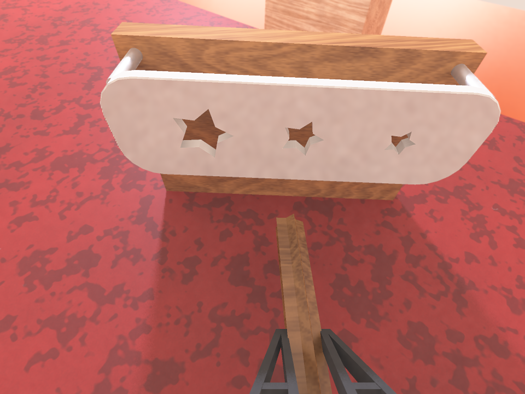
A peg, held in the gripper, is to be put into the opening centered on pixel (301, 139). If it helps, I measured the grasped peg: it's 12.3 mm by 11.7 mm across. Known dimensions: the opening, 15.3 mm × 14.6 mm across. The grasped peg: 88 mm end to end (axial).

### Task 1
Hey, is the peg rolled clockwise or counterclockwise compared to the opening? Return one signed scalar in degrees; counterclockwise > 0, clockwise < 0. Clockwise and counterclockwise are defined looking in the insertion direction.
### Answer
2
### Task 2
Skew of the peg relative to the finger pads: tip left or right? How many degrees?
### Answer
left, 3°
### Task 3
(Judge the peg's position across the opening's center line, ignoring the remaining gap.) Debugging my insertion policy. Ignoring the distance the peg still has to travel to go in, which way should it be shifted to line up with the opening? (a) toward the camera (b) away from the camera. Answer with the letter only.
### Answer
a
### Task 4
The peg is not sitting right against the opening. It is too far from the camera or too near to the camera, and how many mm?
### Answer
Too far from the camera, by 35.0 mm.
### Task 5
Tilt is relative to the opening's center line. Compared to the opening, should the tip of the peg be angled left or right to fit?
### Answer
Right.
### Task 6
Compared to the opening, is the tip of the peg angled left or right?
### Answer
Left.
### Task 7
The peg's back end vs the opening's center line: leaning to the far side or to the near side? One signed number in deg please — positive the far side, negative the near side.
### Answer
0
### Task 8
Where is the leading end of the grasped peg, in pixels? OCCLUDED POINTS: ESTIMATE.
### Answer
[288, 222]
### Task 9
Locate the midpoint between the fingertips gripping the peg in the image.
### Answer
[303, 335]
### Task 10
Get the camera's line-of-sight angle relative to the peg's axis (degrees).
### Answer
56°
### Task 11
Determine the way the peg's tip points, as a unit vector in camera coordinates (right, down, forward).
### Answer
[-0.05, -0.77, 0.64]
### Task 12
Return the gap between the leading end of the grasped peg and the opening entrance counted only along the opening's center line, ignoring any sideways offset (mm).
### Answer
11.8 mm
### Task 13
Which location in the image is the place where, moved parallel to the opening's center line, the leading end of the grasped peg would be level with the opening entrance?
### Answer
[287, 200]
